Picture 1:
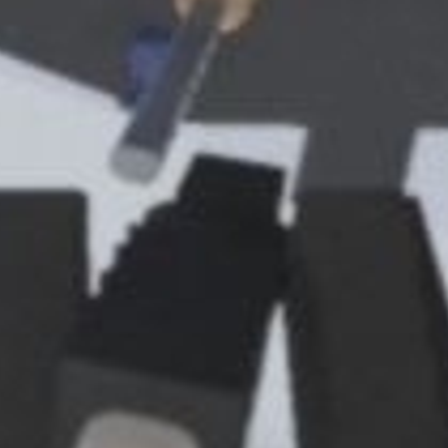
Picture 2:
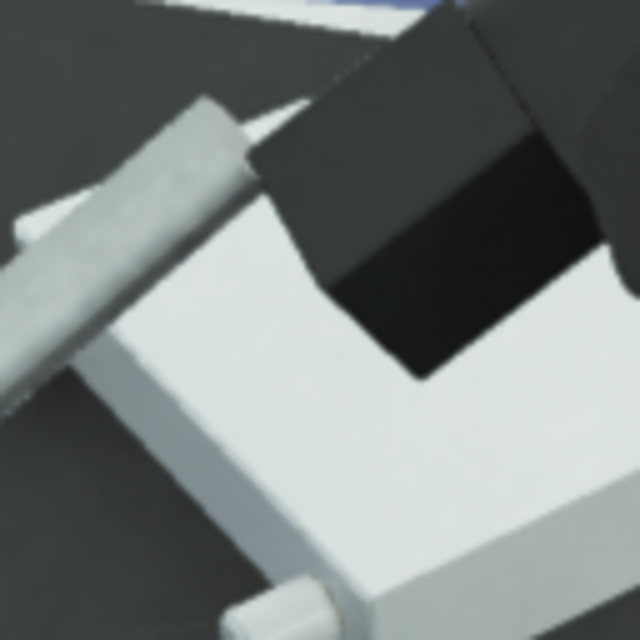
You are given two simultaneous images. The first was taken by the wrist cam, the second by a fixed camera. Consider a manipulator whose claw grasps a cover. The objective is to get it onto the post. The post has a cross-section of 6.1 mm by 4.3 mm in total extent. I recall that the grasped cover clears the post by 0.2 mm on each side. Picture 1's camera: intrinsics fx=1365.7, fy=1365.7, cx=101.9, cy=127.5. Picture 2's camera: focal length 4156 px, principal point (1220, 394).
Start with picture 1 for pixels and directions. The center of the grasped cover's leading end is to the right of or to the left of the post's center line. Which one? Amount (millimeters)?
12 mm right

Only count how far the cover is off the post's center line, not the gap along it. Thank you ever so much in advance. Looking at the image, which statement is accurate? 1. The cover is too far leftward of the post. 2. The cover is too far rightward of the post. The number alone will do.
2

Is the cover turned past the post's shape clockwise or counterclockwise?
counterclockwise

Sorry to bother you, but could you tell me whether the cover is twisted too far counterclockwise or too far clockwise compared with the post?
Counterclockwise

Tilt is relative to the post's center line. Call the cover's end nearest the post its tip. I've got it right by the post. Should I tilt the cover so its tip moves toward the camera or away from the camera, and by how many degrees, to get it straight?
Tip toward the camera, 5°

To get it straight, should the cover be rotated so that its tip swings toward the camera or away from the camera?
Toward the camera

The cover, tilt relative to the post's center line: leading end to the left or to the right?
right

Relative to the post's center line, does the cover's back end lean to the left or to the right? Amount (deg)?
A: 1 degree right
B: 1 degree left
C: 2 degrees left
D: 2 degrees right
C
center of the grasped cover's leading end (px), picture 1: (235, 194)
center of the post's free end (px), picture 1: (134, 166)
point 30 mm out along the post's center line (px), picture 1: (74, 293)
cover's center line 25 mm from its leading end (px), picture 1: (202, 283)
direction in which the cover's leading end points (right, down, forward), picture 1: [0.22, -0.29, 0.93]
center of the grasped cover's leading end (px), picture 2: (330, 269)
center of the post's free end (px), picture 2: (237, 142)
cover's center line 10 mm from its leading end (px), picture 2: (504, 136)
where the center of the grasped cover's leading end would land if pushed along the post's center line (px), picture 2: (308, 288)
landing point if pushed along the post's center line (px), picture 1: (237, 189)

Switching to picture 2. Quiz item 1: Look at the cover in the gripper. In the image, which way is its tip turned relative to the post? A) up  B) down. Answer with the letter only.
A

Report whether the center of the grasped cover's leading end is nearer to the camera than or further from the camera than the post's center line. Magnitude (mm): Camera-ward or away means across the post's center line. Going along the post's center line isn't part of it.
9 mm nearer
